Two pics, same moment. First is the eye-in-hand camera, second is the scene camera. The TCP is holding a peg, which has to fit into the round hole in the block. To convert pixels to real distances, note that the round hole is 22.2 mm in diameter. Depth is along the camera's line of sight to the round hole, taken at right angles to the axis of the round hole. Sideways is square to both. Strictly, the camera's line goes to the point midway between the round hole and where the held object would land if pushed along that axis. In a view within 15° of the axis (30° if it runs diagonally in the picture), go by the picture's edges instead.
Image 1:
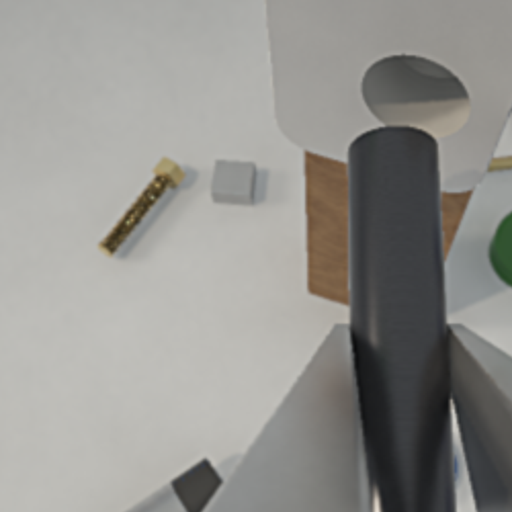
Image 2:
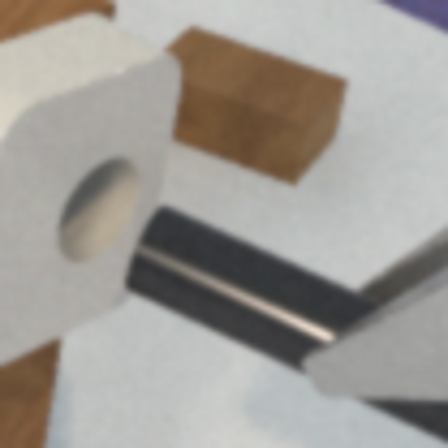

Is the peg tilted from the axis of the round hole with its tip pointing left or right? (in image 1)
Left

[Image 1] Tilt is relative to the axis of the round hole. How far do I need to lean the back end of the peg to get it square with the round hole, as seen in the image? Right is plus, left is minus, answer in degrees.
-19°

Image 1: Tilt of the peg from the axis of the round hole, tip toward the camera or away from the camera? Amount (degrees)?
Toward, 2°

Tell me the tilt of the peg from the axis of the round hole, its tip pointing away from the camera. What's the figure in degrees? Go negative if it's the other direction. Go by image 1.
-2
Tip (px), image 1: (392, 152)
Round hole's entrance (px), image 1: (414, 99)
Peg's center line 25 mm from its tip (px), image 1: (396, 273)
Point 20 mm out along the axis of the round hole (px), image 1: (384, 181)
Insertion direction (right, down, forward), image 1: [0.32, -0.89, 0.32]
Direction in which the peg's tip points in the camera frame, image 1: [0.00, -0.96, 0.27]
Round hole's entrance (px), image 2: (99, 210)
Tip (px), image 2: (146, 247)
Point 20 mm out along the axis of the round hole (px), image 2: (178, 262)
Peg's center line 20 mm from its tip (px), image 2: (246, 294)
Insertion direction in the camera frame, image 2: [-0.64, -0.37, 0.68]
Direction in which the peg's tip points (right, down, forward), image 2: [-0.84, -0.35, 0.41]
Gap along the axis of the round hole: 12.8 mm
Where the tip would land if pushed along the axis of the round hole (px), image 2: (96, 214)
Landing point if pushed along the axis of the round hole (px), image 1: (411, 101)
